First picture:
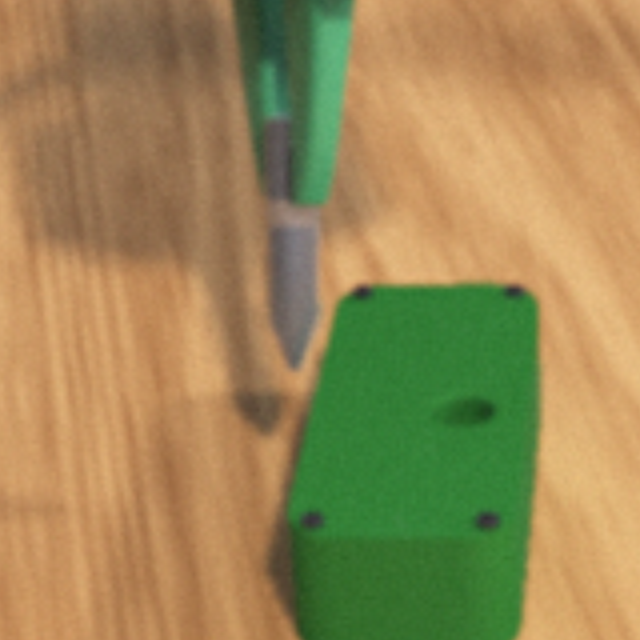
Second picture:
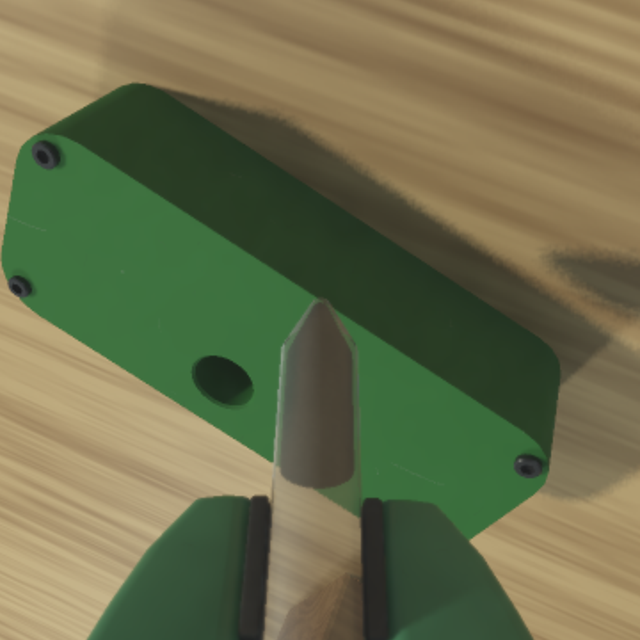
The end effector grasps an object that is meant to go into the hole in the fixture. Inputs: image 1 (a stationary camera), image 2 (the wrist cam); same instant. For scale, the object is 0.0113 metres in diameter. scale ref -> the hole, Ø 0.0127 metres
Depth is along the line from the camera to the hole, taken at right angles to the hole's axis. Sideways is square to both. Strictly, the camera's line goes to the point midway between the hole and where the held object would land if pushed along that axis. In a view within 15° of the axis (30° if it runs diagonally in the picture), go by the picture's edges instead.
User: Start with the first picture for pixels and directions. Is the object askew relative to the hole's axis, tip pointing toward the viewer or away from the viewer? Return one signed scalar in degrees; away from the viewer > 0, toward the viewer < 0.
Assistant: -21
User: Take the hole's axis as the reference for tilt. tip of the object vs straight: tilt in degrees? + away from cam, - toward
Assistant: -21°
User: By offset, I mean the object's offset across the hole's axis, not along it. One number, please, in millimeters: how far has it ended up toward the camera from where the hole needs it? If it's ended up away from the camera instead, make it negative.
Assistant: -11.5 mm
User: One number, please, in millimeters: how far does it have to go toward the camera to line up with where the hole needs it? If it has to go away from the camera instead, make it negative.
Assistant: +11.5 mm
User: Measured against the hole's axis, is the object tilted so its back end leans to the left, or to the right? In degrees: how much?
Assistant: right, 3°
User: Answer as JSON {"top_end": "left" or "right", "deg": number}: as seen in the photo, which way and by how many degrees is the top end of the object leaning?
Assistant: {"top_end": "right", "deg": 3}
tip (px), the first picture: [294, 371]
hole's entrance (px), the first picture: [462, 410]
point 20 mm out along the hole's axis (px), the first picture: [458, 323]
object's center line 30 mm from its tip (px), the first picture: [292, 226]
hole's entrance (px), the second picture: [223, 383]
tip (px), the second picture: [320, 304]
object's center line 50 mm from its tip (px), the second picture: [313, 632]
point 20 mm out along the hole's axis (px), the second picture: [172, 455]
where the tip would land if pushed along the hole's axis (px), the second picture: [331, 286]
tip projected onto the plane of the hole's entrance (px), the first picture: [296, 393]
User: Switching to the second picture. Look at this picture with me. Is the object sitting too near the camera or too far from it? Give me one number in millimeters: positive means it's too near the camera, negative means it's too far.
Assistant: +35.3 mm
